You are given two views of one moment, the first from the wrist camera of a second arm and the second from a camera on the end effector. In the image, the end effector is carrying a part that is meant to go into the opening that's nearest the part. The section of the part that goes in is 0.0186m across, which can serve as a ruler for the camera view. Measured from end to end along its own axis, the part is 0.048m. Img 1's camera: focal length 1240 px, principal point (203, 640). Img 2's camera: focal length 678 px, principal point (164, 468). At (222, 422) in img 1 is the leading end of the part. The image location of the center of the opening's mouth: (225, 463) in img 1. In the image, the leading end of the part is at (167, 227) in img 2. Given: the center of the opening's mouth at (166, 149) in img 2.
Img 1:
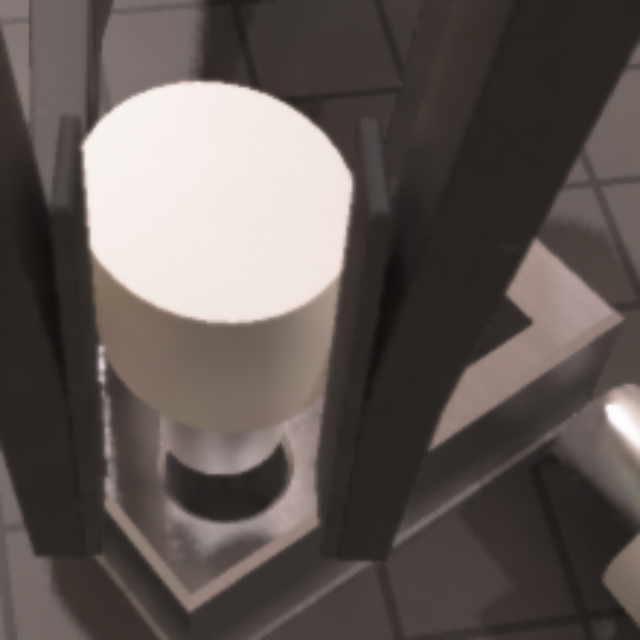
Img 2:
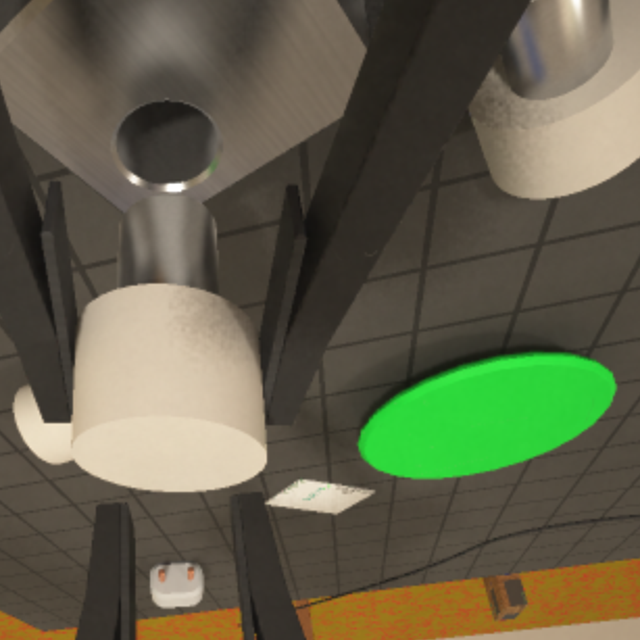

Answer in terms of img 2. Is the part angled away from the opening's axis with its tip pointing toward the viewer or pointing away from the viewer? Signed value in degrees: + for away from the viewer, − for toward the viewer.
-1.6
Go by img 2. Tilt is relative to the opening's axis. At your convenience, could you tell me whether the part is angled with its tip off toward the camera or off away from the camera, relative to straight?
Toward
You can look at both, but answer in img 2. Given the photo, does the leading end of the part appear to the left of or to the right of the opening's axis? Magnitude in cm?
0.00 cm
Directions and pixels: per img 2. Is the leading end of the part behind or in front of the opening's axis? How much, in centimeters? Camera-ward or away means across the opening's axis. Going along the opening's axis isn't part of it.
behind, 0.31 cm
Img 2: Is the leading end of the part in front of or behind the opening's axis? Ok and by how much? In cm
behind, 0.31 cm
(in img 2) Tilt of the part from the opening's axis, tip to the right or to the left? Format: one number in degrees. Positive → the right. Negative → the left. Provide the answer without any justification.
-0.5
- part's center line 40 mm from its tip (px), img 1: (215, 242)
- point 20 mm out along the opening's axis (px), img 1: (222, 392)
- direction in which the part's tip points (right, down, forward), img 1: [0.03, 0.37, 0.93]
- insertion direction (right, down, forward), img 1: [0.04, 0.39, 0.92]
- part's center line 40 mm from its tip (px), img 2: (170, 417)
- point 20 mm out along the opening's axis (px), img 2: (167, 229)
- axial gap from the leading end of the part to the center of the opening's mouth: 1.68 cm
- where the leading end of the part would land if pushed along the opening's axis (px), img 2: (167, 161)
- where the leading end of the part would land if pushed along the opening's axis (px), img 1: (224, 480)
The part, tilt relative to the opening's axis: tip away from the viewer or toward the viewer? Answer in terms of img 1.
away
